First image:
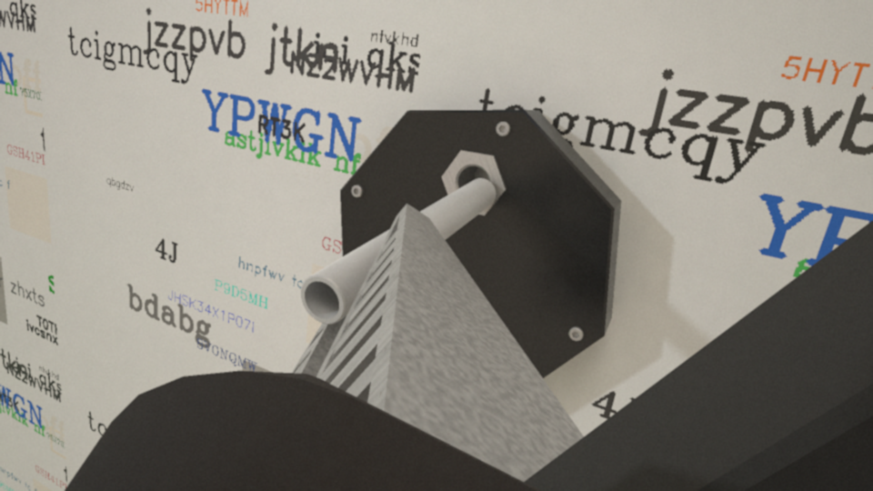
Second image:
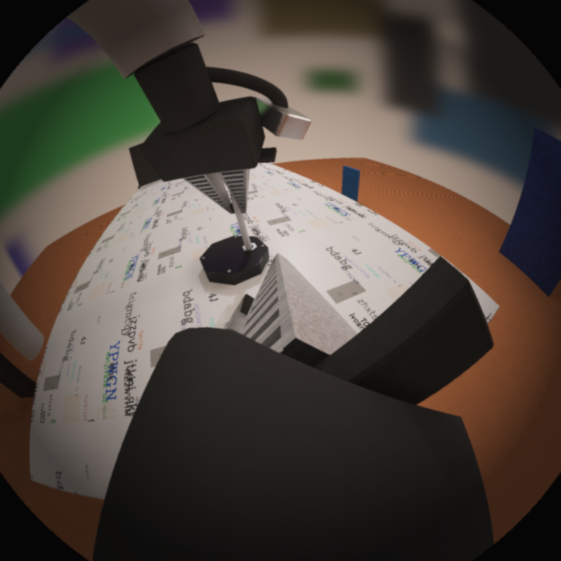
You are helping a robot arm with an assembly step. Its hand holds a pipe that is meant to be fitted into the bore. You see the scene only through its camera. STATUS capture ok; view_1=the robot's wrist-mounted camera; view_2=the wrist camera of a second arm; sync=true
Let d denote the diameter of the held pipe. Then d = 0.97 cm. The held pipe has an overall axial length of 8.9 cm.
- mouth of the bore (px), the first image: [472, 183]
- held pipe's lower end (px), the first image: [481, 193]
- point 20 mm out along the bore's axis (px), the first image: [448, 189]
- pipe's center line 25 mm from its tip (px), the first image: [453, 212]
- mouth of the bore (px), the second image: [249, 246]
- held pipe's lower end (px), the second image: [248, 247]
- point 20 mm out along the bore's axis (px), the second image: [247, 235]
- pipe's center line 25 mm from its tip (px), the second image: [244, 233]
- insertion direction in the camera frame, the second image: [0.07, 0.74, 0.66]
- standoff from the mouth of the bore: 1.7 mm
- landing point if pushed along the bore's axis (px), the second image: [248, 248]
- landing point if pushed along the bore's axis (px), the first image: [483, 192]
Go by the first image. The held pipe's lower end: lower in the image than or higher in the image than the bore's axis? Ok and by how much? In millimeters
4.0 mm lower
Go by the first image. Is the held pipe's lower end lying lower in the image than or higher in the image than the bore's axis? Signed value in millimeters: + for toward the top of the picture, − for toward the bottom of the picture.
-4.0
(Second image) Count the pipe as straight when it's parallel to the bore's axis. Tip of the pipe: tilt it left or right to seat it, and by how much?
Left by 5°
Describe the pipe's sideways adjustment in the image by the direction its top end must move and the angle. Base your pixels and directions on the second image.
Right, 5°
